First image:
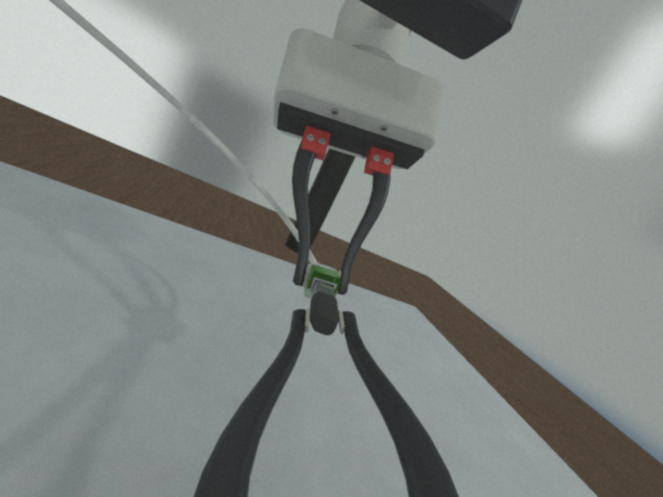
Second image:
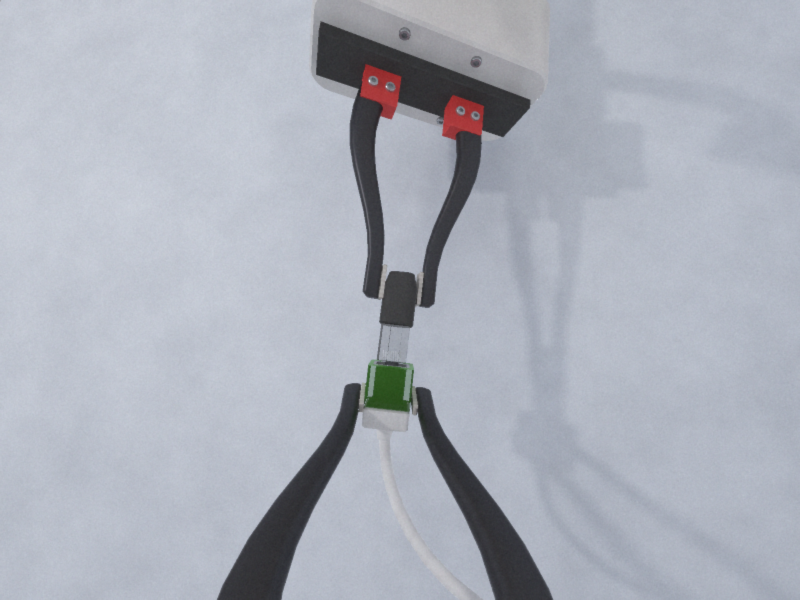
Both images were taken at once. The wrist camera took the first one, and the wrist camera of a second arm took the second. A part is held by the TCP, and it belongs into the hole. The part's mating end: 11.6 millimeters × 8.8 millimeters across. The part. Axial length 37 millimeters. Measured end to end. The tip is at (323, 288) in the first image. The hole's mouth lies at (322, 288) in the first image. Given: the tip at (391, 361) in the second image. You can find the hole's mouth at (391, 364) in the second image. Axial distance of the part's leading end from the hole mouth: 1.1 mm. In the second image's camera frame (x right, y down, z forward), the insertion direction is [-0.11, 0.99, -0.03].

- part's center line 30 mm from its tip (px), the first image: (324, 317)
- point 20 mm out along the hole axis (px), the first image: (326, 300)
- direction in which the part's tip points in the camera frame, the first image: [-0.04, -0.35, 0.94]
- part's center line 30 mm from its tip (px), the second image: (400, 290)
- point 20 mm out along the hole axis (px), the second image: (396, 315)
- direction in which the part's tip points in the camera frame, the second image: [-0.12, 0.97, -0.21]
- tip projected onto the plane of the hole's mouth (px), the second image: (391, 364)
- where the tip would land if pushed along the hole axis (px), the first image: (323, 288)
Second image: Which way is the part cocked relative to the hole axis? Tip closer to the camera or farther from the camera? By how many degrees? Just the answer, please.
closer, 10°
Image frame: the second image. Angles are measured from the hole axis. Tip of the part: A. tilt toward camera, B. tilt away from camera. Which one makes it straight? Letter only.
B
